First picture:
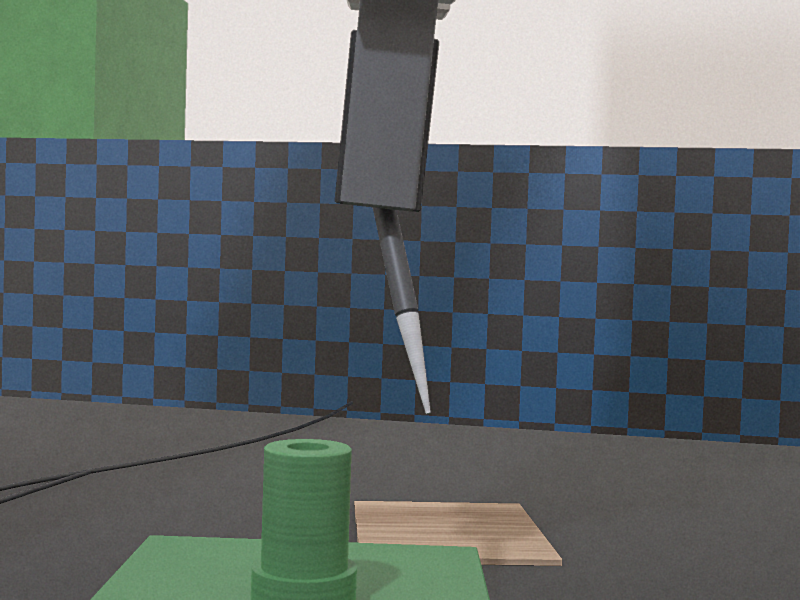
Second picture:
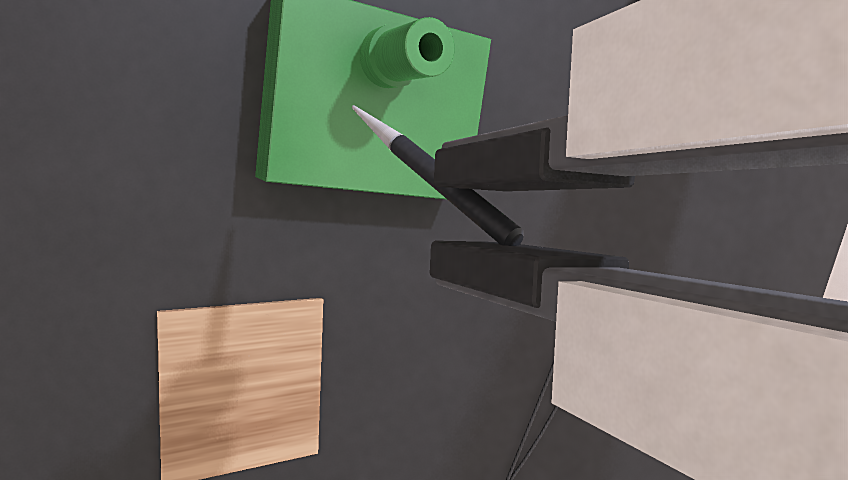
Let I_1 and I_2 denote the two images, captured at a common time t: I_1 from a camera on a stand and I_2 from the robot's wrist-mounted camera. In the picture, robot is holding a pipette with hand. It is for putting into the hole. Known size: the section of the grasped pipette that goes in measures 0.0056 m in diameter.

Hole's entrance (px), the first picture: [308, 446]
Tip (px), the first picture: [428, 413]
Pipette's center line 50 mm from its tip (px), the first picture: [388, 228]
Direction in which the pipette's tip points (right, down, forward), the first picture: [0.19, 0.92, -0.34]
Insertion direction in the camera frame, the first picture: [-0.03, 1.00, 0.04]
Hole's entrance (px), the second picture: [430, 47]
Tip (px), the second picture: [353, 107]
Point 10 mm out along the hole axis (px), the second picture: [445, 43]
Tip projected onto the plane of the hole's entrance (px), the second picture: [348, 107]
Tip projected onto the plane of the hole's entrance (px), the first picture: [427, 431]
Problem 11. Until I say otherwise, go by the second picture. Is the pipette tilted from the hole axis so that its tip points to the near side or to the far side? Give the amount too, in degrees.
Near side, 6°
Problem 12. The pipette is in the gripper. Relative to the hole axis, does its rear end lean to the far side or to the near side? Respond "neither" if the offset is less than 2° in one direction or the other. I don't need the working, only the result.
Far side
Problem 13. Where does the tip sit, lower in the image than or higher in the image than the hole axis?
Lower
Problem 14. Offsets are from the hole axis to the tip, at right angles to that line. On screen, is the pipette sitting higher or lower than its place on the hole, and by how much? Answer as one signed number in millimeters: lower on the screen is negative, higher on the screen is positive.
-14.3 mm
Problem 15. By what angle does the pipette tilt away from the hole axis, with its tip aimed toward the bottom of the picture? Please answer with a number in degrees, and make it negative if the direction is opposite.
-26
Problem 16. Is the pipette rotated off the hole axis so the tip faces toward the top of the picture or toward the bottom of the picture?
Up
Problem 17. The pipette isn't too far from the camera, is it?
No, it isn't.
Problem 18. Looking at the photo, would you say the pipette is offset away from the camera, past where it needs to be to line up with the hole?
No
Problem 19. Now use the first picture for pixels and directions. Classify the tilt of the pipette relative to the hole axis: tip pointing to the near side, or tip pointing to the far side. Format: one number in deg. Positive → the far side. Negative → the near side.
-23
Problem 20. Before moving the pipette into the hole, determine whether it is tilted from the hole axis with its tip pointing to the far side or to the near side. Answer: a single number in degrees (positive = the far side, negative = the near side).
-23
